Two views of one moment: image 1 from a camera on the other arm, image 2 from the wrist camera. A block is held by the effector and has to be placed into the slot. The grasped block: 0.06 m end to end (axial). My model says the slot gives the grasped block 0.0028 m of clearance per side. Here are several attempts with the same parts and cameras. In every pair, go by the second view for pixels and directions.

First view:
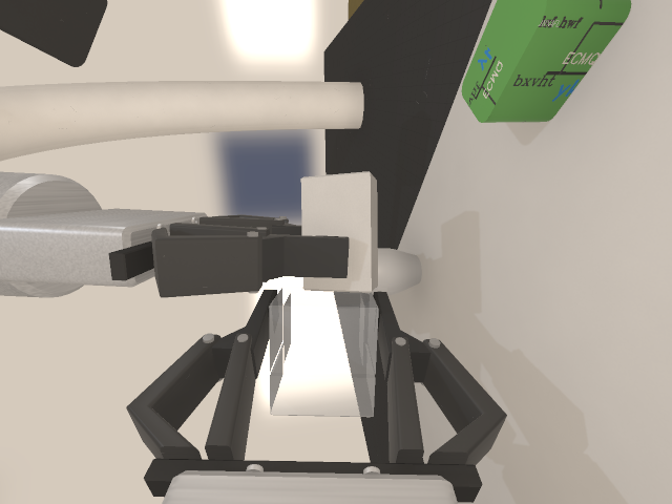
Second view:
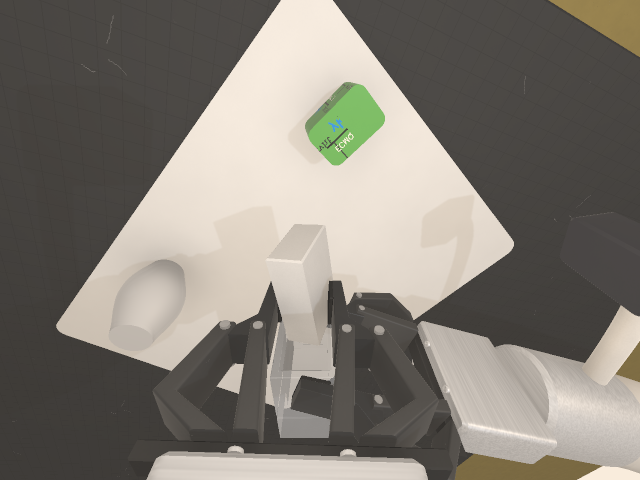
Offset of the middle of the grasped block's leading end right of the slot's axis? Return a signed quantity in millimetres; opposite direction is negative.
+5.0
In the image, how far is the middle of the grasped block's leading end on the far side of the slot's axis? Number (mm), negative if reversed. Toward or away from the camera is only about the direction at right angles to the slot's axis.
+8.6
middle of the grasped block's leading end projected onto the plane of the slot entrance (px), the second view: (314, 326)

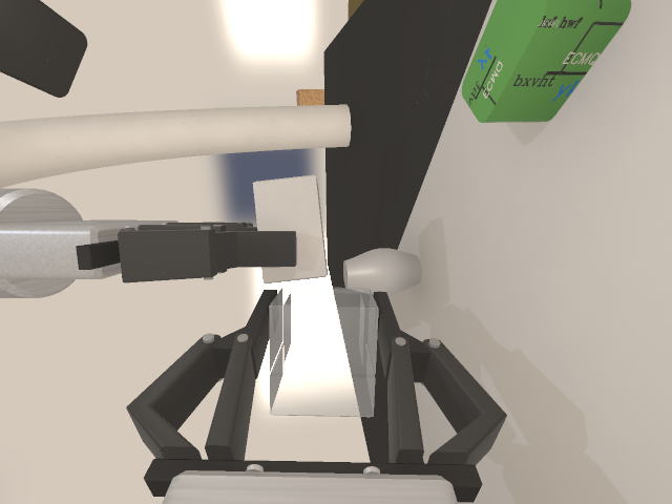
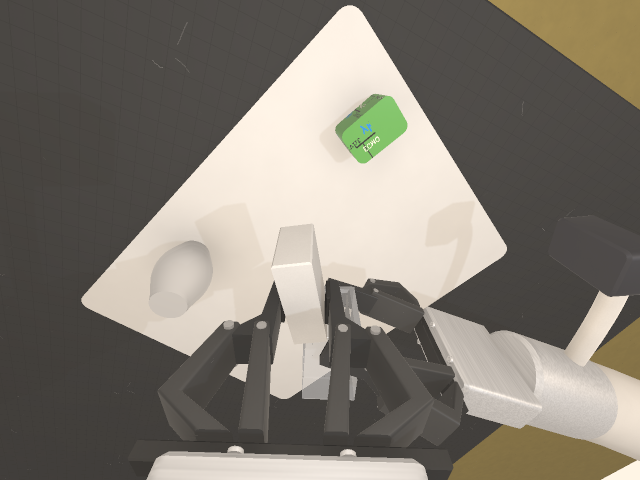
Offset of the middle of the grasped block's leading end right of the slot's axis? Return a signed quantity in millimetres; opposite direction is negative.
-13.3
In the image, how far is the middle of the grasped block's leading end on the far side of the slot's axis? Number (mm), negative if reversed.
-18.1
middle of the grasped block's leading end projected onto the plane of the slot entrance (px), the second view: (311, 325)

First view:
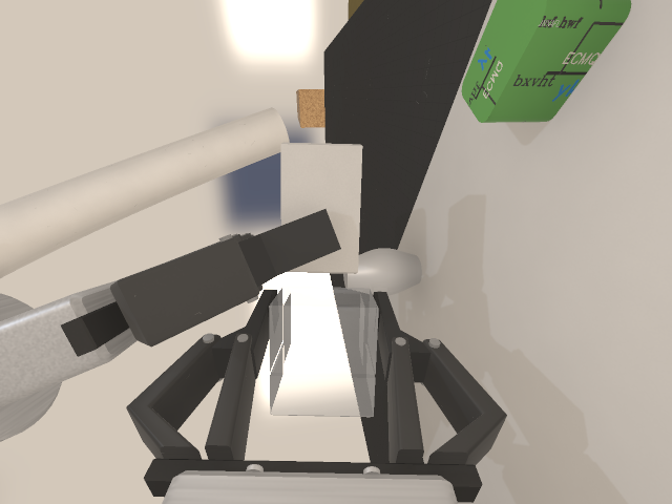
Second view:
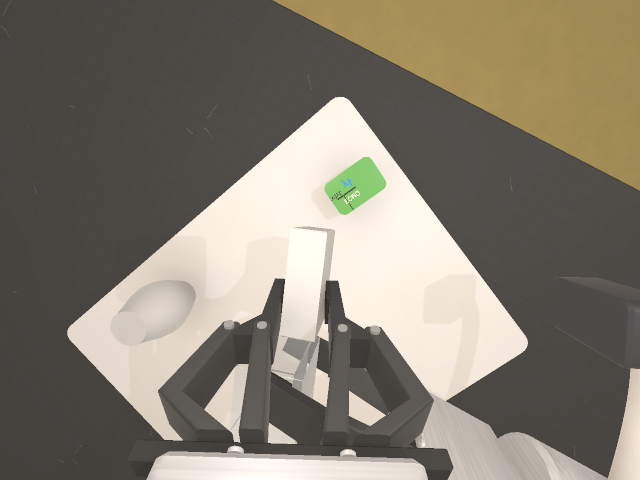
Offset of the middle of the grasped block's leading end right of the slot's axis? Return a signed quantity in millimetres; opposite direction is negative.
+11.1
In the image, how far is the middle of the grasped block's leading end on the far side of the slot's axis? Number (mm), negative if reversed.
-4.7
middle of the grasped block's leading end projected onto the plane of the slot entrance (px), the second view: (301, 354)
